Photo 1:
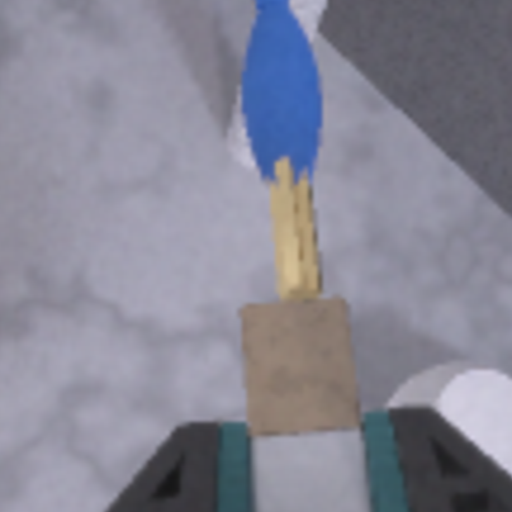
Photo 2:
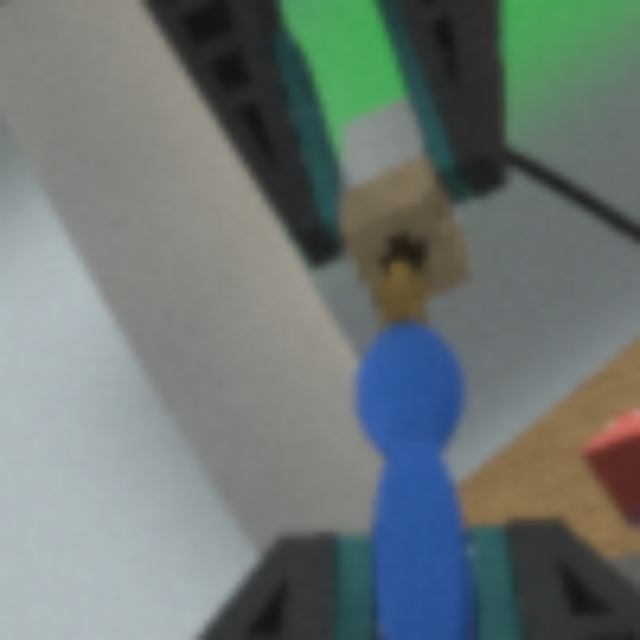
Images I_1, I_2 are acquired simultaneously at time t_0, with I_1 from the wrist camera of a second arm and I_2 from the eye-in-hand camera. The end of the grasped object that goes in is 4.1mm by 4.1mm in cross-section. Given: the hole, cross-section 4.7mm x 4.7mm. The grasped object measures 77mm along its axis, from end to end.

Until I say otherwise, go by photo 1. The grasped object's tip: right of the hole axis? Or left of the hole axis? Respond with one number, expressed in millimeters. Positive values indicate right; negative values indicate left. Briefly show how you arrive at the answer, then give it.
Tip at (301, 297), hole at (294, 327)
Gap along the axis ≈ 4.0 mm
Pushed straight in, it lands at (304, 331)
Its miss has a component of 9.6 px right
Scale that way ≈ 10.48 px/mm
Offset = 9.6 / 10.48 = 0.9 mm
=> 0.9
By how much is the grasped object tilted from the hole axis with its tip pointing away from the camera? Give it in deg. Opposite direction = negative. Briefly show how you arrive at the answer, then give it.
Tip at (301, 297)
30 mm back along its center line: (279, 74)
If it were straight, that would be at (280, 74)
The difference has a component of 0.5 px towards the camera
At about 6.19 px/mm, that's 0.5 / 6.19 = 0.1 mm
Its rear end leans asin(0.1 / 30) = 0° that way
=> 0
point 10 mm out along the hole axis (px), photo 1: (286, 243)
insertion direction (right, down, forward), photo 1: [0.10, 0.74, -0.67]
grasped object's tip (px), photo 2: (401, 281)
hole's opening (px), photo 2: (405, 257)
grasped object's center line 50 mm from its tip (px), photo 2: (418, 513)
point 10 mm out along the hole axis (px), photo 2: (408, 291)
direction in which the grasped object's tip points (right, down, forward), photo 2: [-0.05, -0.24, 0.97]
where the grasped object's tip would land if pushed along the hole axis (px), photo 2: (400, 268)
